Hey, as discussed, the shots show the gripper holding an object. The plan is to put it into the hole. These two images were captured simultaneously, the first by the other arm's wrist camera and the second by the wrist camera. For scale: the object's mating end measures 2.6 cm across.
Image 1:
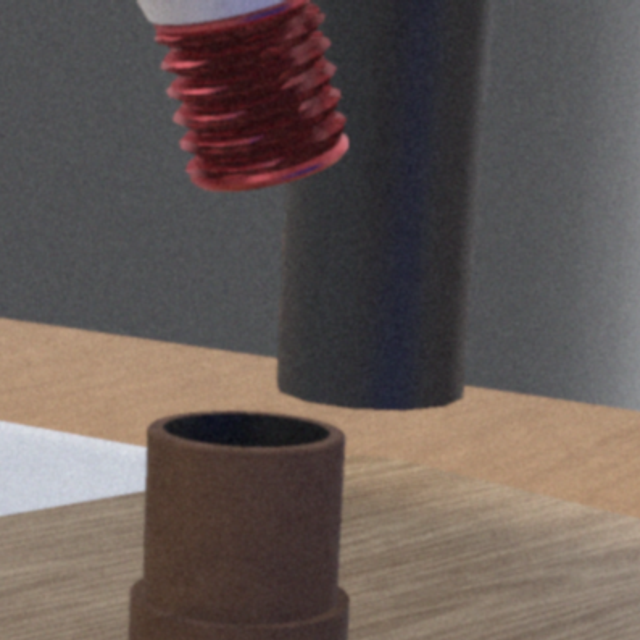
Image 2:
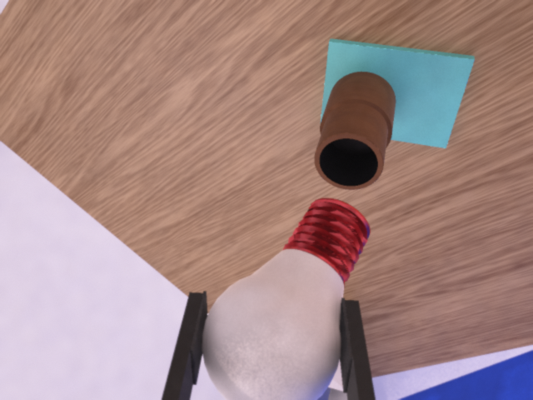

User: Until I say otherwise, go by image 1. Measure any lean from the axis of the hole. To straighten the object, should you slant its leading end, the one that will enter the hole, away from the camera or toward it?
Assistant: toward
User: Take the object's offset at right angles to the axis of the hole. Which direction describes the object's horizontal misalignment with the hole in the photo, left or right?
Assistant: Right
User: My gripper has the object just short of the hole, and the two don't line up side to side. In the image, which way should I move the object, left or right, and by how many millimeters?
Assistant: Left, 2 mm
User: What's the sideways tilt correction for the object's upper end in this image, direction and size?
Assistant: Right, 15°
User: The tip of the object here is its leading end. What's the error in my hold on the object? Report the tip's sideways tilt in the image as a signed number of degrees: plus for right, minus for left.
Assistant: 15°
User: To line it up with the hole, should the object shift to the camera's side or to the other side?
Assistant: the camera's side
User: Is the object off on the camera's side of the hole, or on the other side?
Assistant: the other side
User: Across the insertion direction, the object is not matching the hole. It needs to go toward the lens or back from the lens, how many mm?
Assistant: Toward the lens, 3 mm.
